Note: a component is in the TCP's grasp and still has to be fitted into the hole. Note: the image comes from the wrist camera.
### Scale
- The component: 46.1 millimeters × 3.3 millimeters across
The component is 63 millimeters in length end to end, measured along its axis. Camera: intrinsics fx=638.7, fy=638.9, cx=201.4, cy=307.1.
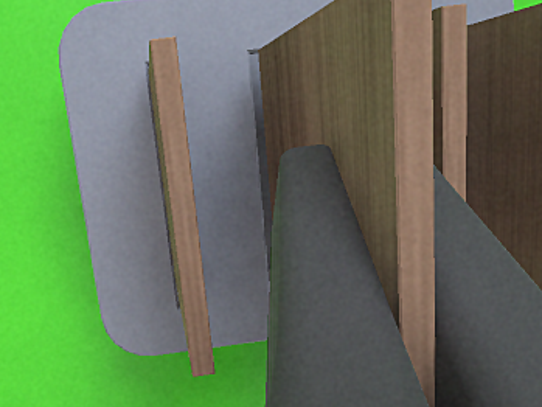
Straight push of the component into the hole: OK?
Yes. It's lined up and straight, so slide it straight in.

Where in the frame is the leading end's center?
(277, 183)

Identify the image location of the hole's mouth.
(270, 179)

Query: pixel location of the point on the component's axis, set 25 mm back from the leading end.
(311, 199)

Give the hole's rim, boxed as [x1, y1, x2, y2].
[249, 50, 288, 295]

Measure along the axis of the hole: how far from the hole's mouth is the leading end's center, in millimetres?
Hard to tell from nearly end-on: about 0 to 12 mm. A look from the side would help.

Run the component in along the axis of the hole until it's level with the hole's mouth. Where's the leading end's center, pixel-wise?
(270, 180)

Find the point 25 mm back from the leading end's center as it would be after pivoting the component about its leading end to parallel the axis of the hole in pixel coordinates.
(311, 199)

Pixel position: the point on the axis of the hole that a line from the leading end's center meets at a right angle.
(277, 182)
